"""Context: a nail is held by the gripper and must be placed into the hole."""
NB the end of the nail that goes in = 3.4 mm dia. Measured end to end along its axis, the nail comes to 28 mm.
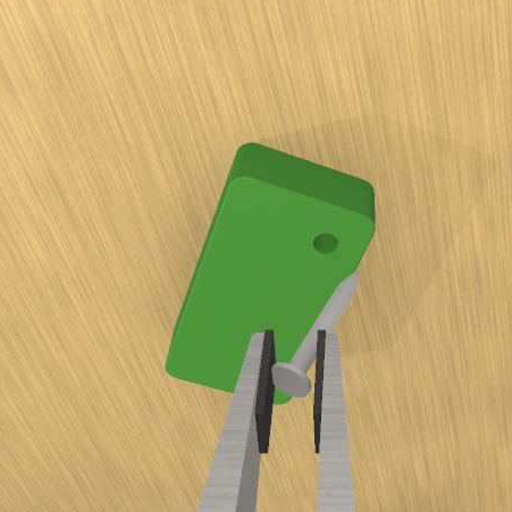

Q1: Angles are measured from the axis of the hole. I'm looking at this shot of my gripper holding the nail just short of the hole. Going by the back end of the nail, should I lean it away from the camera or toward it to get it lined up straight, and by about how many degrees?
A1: Toward the camera, 9°

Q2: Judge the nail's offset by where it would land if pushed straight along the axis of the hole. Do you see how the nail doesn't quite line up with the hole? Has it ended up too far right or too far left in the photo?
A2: It's ended up too far right.

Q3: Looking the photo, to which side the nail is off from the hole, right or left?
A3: Right

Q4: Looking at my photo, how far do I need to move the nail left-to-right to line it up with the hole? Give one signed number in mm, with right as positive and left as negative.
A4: -6.1 mm

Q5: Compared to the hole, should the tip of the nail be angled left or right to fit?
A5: Left.

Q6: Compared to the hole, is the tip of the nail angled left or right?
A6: Right.

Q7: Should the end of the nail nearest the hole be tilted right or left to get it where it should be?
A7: left

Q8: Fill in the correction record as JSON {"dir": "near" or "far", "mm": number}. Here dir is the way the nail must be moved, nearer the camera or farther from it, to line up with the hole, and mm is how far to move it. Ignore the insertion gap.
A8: {"dir": "near", "mm": 4.7}

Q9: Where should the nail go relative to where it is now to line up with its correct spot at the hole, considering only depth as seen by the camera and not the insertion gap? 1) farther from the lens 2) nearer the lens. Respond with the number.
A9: 2

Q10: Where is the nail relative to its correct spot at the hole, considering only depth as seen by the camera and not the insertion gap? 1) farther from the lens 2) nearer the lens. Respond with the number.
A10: 1
